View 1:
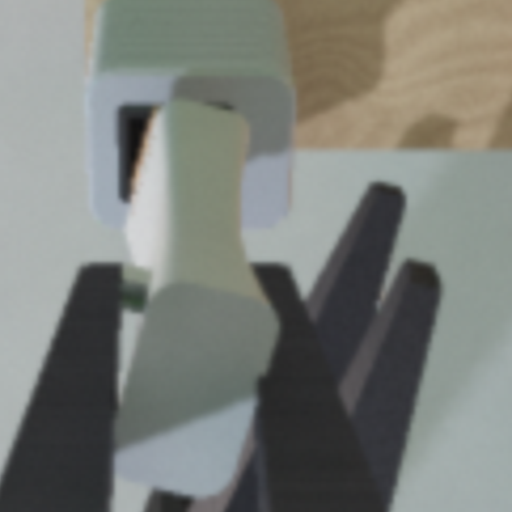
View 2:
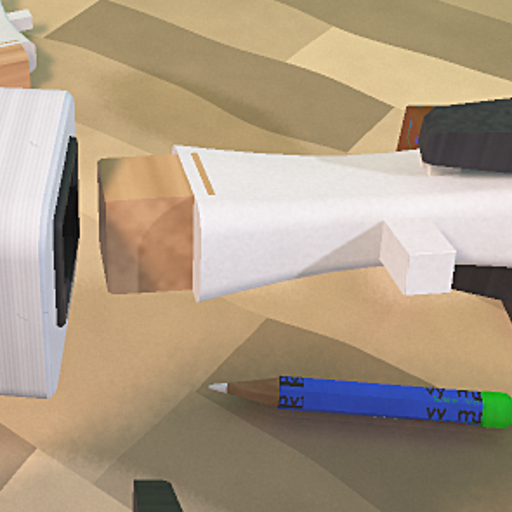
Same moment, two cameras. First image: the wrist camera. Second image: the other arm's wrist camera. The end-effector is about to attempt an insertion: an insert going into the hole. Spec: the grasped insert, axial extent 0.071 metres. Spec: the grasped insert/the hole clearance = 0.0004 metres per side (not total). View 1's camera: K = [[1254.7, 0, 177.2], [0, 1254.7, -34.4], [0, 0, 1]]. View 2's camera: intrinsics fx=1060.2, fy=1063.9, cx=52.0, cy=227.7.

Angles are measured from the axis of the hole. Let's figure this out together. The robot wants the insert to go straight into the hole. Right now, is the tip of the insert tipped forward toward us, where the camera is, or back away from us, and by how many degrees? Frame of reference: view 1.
Back away from us, 11 degrees.
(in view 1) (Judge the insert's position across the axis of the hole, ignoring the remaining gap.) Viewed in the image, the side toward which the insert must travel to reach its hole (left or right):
Left
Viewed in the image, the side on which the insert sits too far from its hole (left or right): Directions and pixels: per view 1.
Right
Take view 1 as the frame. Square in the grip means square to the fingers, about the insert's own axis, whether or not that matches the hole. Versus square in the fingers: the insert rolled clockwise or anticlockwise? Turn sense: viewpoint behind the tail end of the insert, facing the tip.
Clockwise
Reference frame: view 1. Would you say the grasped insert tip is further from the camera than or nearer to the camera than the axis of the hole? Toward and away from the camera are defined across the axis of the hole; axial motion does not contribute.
Nearer
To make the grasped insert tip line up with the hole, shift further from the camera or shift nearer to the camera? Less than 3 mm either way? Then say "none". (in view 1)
Further
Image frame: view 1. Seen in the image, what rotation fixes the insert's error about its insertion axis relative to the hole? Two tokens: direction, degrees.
anticlockwise 15
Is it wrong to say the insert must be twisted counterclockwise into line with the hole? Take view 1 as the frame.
No
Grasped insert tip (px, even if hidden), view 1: (186,152)
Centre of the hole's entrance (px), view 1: (175,157)
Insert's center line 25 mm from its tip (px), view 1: (187,217)
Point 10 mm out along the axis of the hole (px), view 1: (175,190)
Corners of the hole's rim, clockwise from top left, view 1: (130,119), (221,119), (220,194), (131,194)
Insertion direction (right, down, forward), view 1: [0.00, -0.43, 0.90]
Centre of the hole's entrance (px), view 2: (71,231)
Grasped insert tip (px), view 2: (102,225)
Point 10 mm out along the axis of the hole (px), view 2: (139,235)
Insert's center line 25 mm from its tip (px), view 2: (268,215)
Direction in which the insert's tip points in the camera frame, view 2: [-1.00, 0.06, -0.02]
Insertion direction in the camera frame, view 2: [-0.99, -0.06, 0.12]
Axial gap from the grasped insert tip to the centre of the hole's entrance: 4.2 mm
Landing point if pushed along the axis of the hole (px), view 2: (74,223)
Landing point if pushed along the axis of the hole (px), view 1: (186,138)
